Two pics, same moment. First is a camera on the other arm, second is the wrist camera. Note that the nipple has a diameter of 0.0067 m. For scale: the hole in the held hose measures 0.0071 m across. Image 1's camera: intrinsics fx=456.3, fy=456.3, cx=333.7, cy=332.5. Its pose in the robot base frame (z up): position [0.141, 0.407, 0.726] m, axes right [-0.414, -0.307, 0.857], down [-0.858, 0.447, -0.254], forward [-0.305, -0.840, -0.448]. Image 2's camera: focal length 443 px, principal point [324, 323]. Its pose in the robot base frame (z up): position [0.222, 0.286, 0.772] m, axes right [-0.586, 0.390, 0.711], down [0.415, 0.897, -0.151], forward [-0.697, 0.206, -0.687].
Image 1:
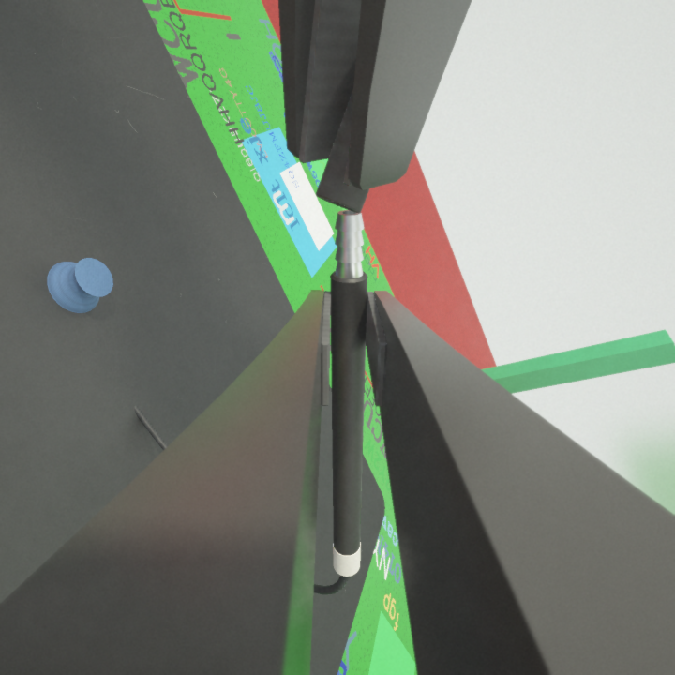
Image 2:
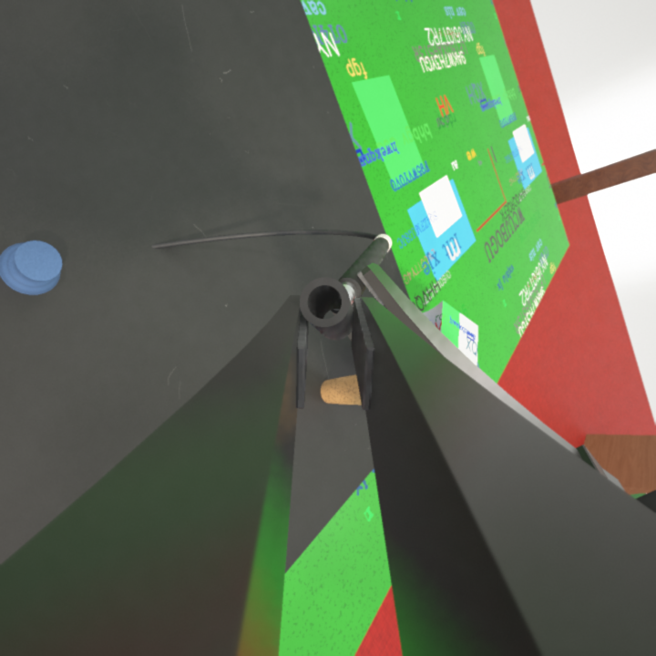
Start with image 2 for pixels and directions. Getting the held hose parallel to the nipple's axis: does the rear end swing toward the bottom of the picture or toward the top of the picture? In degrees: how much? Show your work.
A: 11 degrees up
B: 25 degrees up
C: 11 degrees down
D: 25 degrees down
Leading end at [335, 321]
30 mm back along its center line: [325, 303]
If it were straight, that would be at [307, 364]
The difference has a component of 57.1 px toward the top of the picture
At about 4.43 px/mm, that's 57.1 / 4.43 = 12.9 mm
Its rear end leans asin(12.9 / 30) = 25° that way, so its leading end points toward the bottom of the picture
=> D
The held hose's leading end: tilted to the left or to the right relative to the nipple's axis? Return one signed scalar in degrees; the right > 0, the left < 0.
-6
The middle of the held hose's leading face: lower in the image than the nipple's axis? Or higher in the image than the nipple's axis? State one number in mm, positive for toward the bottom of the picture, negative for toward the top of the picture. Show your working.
Leading end at [335, 321], nipple at [337, 304]
Gap along the axis ≈ 2.4 mm
Pushed straight on, it lands at [337, 318]
Its miss has a component of 13.9 px toward the bottom of the picture
Scale that way ≈ 3.41 px/mm
Offset = 13.9 / 3.41 = 4.1 mm
=> 4.1
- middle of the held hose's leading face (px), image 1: [337, 204]
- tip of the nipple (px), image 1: [349, 212]
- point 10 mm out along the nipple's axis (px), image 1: [349, 165]
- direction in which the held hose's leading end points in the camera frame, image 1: [-0.36, 0.91, 0.20]
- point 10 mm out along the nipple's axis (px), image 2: [329, 315]
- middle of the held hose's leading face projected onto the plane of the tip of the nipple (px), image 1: [337, 215]
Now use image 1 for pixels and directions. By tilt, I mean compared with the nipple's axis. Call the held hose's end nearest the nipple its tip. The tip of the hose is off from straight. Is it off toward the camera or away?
toward
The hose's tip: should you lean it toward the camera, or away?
away
